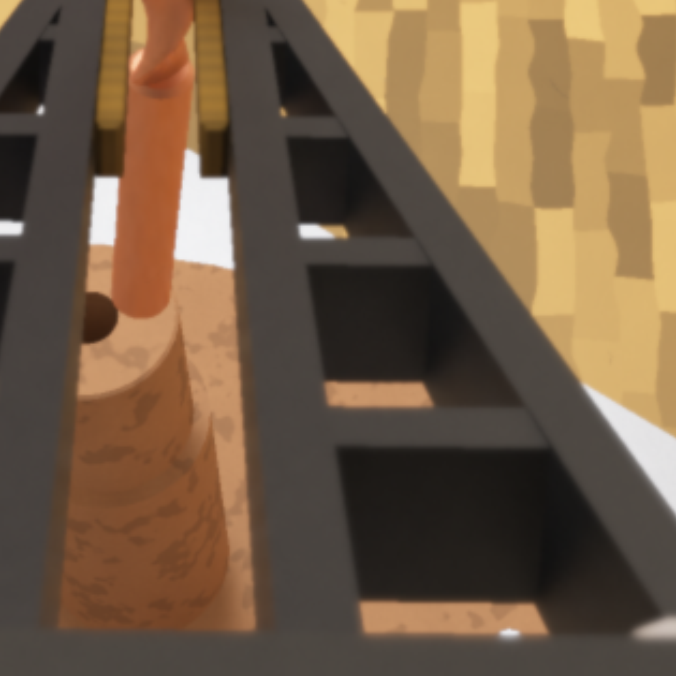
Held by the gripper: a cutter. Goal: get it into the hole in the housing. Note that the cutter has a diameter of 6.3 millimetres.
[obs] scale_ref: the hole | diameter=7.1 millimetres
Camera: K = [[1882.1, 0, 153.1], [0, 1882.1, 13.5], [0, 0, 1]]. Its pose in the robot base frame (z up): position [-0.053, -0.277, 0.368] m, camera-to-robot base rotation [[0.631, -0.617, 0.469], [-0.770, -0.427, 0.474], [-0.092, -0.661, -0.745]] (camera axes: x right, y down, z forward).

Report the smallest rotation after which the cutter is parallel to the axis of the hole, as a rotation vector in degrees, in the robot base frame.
[-7, -5, 0]

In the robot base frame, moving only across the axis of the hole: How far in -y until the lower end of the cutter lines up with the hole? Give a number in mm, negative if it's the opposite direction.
-10.1

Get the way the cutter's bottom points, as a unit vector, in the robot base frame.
[-0.09, 0.12, -0.99]

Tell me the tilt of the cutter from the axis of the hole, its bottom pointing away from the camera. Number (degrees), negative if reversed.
2

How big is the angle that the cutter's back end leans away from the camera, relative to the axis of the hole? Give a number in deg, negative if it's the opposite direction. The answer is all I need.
-2

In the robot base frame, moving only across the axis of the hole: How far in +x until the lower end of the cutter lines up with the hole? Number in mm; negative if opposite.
0.6

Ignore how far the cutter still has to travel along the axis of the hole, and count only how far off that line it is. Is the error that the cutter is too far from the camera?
No

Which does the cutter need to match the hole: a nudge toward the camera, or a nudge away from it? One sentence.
It needs a nudge away from the camera.

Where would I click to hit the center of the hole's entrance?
(87, 317)

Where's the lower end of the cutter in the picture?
(140, 296)

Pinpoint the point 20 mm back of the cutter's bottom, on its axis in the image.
(149, 185)

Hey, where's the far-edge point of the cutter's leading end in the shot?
(136, 276)

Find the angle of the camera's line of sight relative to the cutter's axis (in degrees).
33

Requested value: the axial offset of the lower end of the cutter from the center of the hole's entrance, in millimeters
14.2

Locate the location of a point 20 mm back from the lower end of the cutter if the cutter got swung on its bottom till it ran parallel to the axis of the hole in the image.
(120, 185)

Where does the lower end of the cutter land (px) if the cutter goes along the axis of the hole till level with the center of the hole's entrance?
(152, 366)
